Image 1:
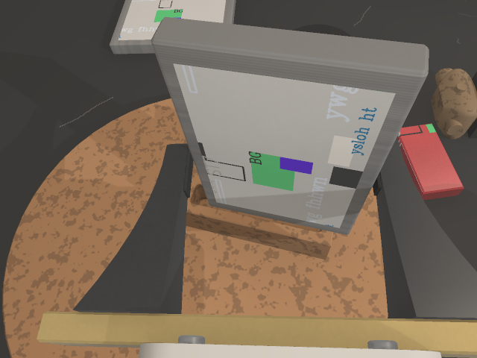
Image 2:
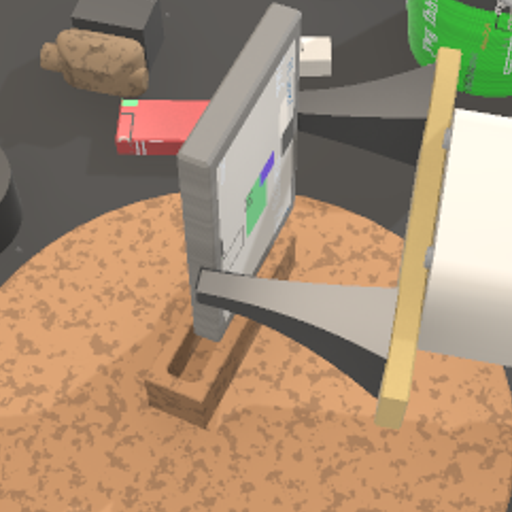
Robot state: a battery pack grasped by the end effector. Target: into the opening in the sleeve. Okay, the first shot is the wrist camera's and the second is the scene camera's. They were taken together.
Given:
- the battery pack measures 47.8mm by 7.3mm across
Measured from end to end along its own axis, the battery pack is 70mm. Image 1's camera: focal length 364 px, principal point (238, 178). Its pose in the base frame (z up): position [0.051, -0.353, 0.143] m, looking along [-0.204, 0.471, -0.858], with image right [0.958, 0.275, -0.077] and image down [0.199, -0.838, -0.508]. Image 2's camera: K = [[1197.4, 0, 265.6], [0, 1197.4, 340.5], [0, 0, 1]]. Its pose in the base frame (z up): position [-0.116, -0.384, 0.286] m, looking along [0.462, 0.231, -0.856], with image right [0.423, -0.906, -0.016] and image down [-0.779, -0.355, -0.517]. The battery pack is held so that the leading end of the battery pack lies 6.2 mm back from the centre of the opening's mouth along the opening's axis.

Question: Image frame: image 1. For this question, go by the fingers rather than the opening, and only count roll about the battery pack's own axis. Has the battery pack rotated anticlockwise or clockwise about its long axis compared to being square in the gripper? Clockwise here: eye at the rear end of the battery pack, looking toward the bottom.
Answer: clockwise
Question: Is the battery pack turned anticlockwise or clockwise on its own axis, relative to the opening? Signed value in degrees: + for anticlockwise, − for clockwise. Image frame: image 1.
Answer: +1
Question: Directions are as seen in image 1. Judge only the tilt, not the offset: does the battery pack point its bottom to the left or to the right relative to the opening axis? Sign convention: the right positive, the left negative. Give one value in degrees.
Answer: 0
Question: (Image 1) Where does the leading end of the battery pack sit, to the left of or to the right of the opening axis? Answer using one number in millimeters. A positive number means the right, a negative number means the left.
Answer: +7.9
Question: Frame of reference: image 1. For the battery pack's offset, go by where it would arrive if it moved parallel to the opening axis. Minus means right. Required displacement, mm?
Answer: 7.9 mm
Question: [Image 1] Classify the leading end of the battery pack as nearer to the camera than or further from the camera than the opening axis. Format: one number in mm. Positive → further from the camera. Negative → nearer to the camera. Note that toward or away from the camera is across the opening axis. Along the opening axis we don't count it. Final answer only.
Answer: -5.0
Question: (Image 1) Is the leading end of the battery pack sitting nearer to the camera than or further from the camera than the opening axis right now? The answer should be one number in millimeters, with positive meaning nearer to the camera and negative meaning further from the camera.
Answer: +5.0
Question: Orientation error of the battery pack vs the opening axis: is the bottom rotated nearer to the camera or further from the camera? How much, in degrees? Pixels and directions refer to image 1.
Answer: 1 degree further
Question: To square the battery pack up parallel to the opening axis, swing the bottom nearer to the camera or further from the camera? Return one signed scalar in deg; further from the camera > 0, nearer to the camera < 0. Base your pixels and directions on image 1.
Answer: -1
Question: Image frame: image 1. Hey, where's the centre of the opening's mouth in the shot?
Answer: (255, 206)
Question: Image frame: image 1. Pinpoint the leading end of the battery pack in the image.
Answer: (278, 211)
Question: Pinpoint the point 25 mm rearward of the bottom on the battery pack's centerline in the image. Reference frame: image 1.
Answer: (279, 173)
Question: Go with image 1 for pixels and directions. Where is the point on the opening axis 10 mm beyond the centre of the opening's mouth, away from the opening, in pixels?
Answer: (254, 193)
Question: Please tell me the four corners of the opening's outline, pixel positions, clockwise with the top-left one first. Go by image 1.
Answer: (196, 183), (325, 210), (321, 232), (188, 202)
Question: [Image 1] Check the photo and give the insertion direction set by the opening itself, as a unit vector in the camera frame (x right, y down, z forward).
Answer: [0.08, 0.51, 0.86]
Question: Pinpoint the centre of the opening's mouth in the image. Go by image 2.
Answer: (222, 303)
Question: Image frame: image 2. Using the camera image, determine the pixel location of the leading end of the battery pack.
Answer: (246, 267)
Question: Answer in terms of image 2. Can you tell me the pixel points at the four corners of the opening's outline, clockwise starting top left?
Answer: (248, 229), (276, 239), (194, 383), (164, 371)
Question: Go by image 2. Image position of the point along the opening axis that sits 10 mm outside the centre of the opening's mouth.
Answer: (220, 281)
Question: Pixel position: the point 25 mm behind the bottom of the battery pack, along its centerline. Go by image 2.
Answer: (244, 209)
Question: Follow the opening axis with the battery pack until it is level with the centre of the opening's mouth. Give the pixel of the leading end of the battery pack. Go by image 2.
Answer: (246, 281)
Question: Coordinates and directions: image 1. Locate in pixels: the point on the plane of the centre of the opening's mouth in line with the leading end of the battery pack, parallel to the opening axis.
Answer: (277, 218)
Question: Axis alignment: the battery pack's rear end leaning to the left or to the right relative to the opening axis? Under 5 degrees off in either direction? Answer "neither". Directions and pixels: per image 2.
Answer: neither
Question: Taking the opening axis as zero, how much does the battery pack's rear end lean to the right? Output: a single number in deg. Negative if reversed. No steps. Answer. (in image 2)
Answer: +1
